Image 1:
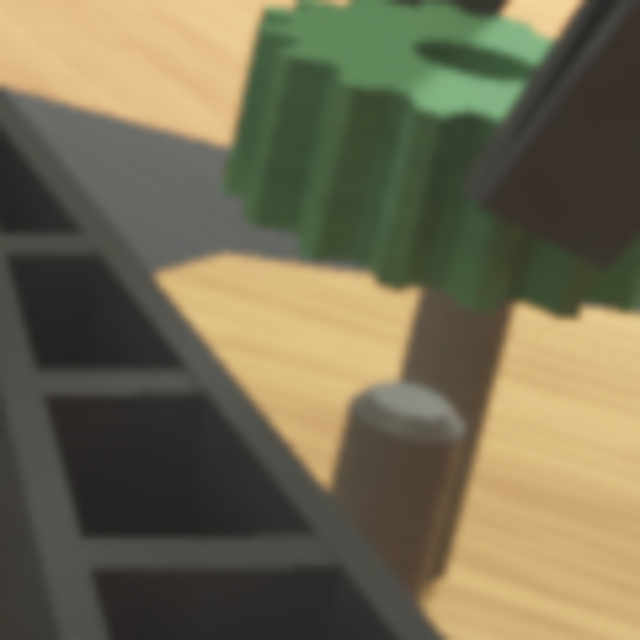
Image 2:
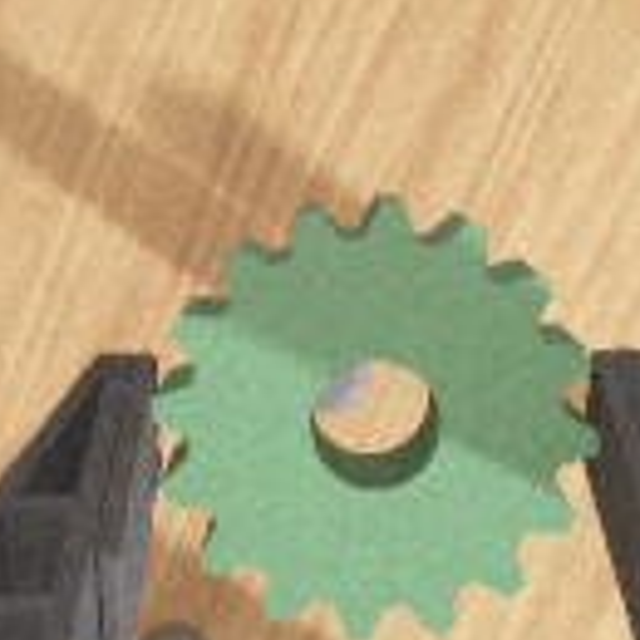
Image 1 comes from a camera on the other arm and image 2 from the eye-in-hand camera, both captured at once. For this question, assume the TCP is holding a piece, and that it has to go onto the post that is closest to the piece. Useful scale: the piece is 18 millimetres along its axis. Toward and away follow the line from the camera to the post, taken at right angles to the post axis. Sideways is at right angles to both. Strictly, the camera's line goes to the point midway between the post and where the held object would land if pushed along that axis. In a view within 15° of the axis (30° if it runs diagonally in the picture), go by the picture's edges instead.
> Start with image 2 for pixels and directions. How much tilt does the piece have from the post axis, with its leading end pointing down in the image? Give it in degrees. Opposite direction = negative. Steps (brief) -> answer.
Leading end at [368, 395]
10 mm back along its center line: [372, 411]
If it were straight, that would be at [372, 411]
The difference has a component of 0.1 px down in the image
At about 9.63 px/mm, that's 0.1 / 9.63 = 0.0 mm
Its back end leans asin(0.0 / 10) = 0° that way
So: 0
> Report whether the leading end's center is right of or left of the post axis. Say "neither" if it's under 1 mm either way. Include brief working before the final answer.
Leading end at [368, 395], post at [324, 369]
Gap along the axis ≈ 17.4 mm
Pushed straight on, it lands at [363, 370]
Its miss has a component of 38.4 px right
Scale that way ≈ 8.43 px/mm
Offset = 38.4 / 8.43 = 4.6 mm
So: Right
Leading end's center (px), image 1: [437, 226]
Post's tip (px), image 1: [409, 399]
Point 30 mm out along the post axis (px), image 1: [477, 124]
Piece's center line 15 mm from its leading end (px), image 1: [471, 88]
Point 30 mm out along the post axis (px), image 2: [328, 415]
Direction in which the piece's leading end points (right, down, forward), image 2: [-0.01, -0.13, 0.99]
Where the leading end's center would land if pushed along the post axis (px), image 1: [400, 379]
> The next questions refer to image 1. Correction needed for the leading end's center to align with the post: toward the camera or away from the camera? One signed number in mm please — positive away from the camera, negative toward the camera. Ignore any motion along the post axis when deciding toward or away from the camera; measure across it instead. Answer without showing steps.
-4.4
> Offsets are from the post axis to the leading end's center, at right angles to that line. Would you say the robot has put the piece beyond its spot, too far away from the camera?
Yes
